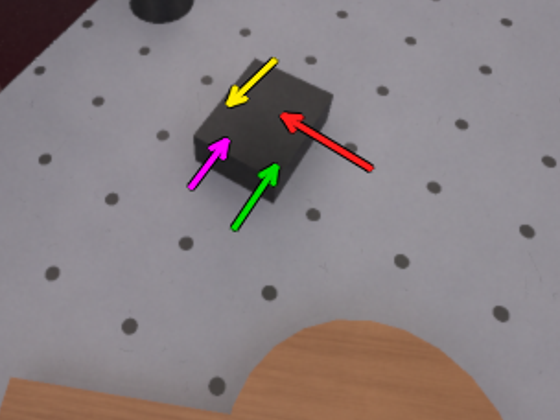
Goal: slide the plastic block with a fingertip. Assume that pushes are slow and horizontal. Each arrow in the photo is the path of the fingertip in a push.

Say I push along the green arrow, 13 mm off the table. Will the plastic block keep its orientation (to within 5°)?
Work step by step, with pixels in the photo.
The push goes from [234, 227] to [275, 167].
In the photo, it goes mostly up.
The center of mass is at [263, 127].
The push's line passes right of the center of mass.
Pushing up, right of the center of mass, turns it counterclockwise.
Answer: No.
